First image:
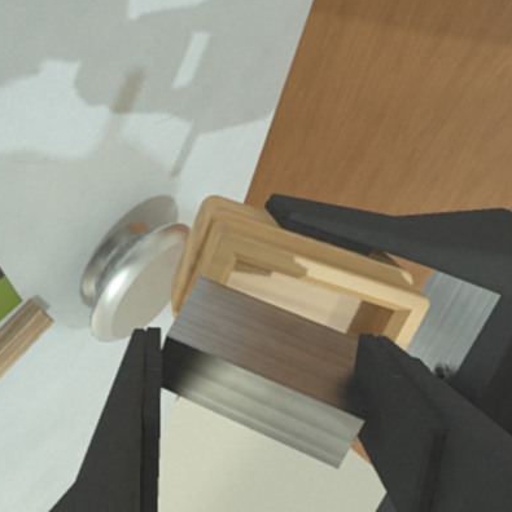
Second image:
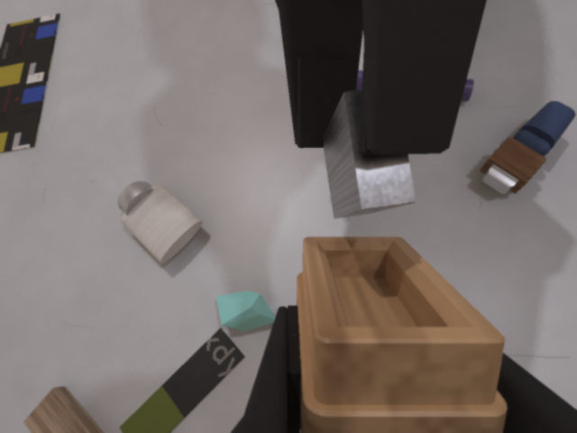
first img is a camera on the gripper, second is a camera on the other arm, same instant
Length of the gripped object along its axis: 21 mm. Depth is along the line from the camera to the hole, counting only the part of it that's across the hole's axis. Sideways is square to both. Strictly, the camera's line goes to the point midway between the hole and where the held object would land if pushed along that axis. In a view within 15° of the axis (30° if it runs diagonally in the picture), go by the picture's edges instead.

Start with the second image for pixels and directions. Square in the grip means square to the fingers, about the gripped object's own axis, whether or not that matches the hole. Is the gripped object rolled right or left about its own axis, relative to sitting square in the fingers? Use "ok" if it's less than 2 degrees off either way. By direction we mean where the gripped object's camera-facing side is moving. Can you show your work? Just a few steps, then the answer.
Across its leading end, its midline runs from [345, 215] to [388, 209]
Square in the fingers, that would run from [346, 214] to [386, 209]
So it's rolled about 14° left
Final answer: left

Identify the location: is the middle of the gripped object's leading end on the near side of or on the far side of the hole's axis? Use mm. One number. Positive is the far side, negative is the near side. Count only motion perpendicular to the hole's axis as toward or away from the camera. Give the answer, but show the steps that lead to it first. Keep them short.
The second image: leading end at [367, 212], hole at [373, 271]
The first image: leading end at [267, 326], hole at [304, 321]
Let g be the gap along the axis, d the offset away from the second image's camera, and s the offset to the right in the second image
s ≈ -1.9 mm
In the second image it looks 12.3 mm out along the axis: 0.92 g + 0.38 d + 0.01 s = 12.3
In the first image it looks -2.2 mm out along the axis: 0.55 g - 0.75 d - 0.37 s = -2.2
Solving: g = 9.1 mm, d = 10.5 mm
Final answer: +10.5

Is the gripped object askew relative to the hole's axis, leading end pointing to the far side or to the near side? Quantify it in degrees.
near side, 15 degrees

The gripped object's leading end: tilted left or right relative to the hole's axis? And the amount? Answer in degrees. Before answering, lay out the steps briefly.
Leading end at [367, 212]
20 mm back along its center line: [353, 120]
If it were straight, that would be at [372, 114]
The difference has a component of 20.1 px left
At about 4.91 px/mm, that's 20.1 / 4.91 = 4.1 mm
Its tail end leans asin(4.1 / 20) = 12° that way, so its leading end points right
Final answer: right, 12 degrees

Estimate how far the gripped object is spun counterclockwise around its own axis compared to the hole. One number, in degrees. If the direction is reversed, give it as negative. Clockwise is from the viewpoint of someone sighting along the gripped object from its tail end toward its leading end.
+3

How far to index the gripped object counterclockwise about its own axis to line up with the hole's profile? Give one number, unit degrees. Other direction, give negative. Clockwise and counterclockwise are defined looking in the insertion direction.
-3
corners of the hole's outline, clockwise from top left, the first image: [238, 263], [399, 314], [367, 375], [211, 328]
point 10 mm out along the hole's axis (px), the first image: [320, 348]
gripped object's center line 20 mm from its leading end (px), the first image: [251, 397]
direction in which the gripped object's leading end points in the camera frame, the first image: [0.32, -0.29, 0.90]
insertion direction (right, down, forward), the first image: [0.00, -0.27, 0.96]
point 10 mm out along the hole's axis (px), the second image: [376, 220]
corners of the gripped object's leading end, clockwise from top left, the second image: [333, 218], [361, 210], [415, 202], [370, 213]
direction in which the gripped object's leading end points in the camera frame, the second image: [0.14, 0.99, -0.05]
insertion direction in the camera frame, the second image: [0.00, 0.97, 0.24]
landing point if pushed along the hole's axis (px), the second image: [364, 252]
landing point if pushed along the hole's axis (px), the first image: [257, 303]

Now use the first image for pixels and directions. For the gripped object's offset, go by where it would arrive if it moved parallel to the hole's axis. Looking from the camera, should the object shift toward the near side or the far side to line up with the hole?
Far side
